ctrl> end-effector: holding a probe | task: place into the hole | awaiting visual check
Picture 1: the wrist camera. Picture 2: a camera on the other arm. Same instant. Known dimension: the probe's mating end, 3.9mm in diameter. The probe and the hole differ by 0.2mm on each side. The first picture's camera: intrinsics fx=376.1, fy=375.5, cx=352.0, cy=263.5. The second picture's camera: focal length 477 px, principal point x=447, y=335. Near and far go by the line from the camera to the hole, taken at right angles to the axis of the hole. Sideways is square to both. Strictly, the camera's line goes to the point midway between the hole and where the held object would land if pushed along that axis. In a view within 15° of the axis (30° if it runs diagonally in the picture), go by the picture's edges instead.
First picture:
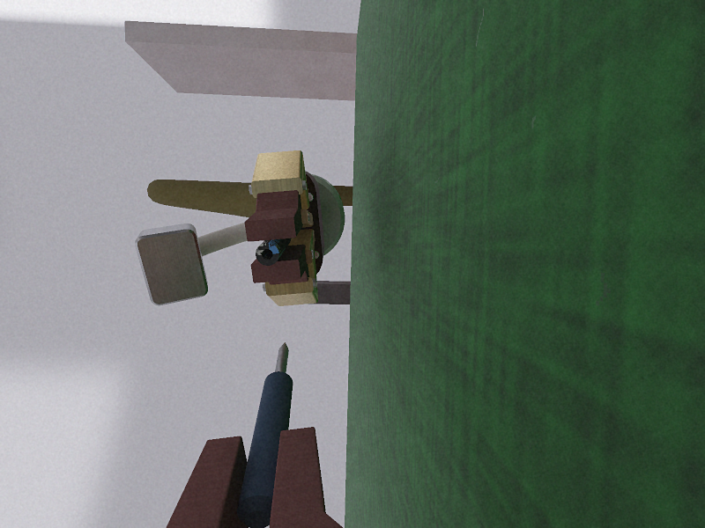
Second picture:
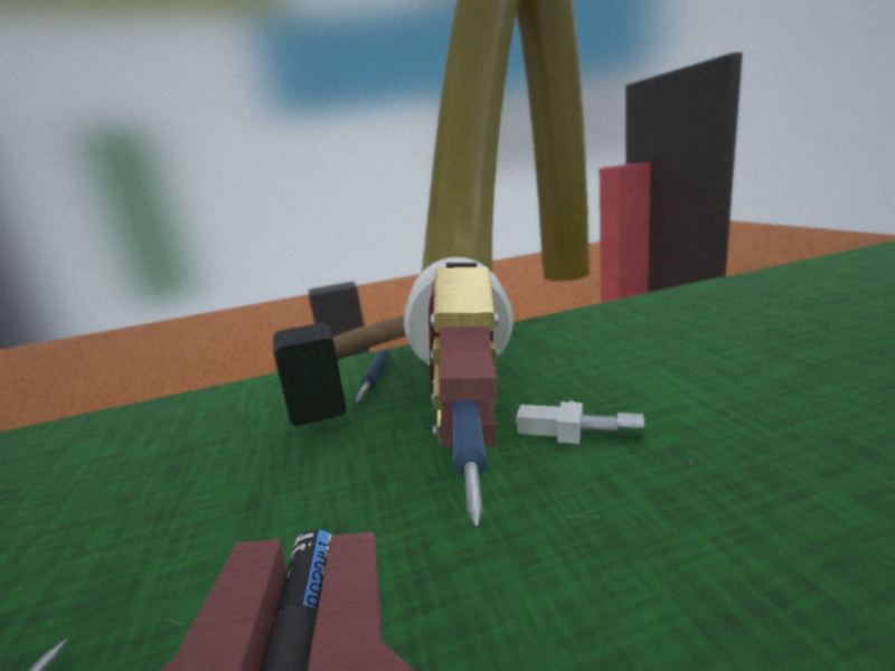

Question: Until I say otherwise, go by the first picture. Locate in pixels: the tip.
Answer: x=284, y=342
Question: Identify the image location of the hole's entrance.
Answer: x=267, y=254
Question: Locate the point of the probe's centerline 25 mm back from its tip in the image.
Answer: x=279, y=381
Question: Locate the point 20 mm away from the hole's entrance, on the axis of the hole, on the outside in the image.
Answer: x=256, y=266
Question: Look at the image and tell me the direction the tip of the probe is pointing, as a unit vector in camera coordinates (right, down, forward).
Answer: [-0.09, -0.31, 0.95]
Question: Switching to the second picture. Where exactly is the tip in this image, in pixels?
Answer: x=476, y=526
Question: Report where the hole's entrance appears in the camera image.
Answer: x=316, y=547
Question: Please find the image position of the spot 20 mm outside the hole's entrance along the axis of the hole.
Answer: x=328, y=487
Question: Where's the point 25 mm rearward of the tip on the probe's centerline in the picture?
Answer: x=470, y=466
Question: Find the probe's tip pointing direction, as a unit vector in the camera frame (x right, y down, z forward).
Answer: [0.01, 0.29, -0.96]
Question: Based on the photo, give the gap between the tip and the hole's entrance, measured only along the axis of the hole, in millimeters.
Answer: 6.7
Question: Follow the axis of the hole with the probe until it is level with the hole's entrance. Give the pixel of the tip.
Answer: x=481, y=547
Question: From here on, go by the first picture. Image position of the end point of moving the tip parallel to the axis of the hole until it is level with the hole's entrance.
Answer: x=287, y=336
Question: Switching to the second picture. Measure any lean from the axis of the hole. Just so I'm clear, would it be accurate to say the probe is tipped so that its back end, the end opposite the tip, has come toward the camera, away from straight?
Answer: No
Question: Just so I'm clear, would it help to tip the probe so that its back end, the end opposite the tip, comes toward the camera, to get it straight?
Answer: Yes
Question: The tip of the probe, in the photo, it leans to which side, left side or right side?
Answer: left
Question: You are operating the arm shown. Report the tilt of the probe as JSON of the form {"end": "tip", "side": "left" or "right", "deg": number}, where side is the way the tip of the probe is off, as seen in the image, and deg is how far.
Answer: {"end": "tip", "side": "left", "deg": 5}
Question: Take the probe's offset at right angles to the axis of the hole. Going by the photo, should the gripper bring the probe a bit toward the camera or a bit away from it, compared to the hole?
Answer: A bit toward the camera, 2.3 mm.
